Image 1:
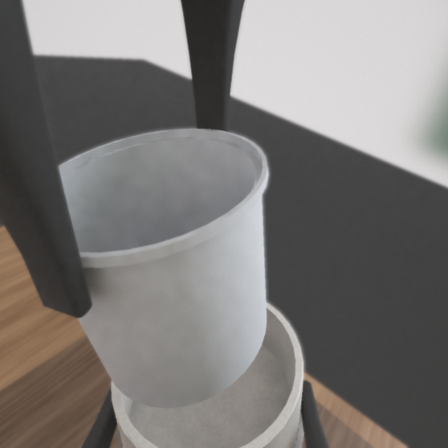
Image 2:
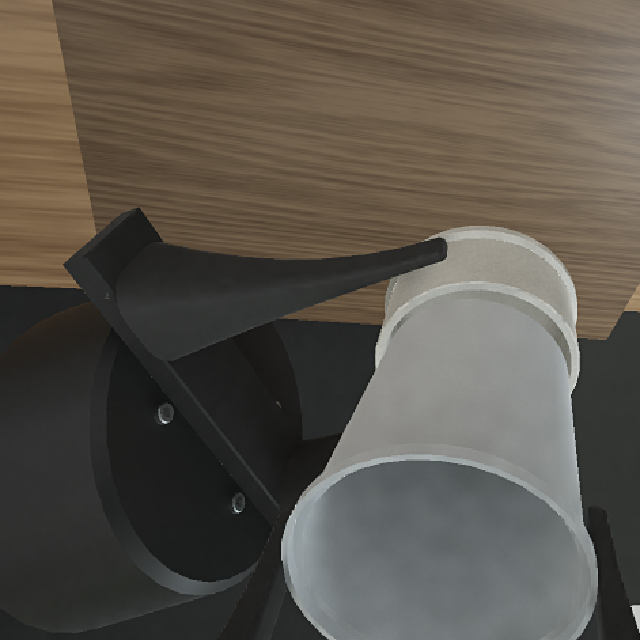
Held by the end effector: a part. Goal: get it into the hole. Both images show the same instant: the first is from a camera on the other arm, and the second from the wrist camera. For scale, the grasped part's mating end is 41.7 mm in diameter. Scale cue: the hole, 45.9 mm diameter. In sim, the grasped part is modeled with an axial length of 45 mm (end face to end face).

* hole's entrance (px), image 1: [209, 356]
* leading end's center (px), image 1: [187, 322]
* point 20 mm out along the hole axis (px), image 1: [205, 300]
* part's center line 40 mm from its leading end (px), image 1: [153, 192]
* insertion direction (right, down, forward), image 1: [0.00, 0.91, 0.41]
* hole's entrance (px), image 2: [477, 367]
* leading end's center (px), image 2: [475, 379]
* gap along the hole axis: 10 mm
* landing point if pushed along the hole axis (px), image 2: [477, 347]
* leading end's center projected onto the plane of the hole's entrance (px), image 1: [189, 348]

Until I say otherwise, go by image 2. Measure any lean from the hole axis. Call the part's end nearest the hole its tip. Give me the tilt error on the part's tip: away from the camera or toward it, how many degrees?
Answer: Away from the camera, 4.1°

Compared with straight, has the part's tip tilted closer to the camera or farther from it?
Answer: Farther from the camera.

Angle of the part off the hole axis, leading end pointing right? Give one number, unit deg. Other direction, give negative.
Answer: 4.7

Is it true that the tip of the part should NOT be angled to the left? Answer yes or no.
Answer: no

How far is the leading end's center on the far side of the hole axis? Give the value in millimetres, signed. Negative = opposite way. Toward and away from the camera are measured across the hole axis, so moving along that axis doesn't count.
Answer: -6

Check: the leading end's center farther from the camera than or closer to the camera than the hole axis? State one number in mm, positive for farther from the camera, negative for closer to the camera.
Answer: -6

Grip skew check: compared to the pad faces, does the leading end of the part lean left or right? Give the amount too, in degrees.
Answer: right, 4.4 deg
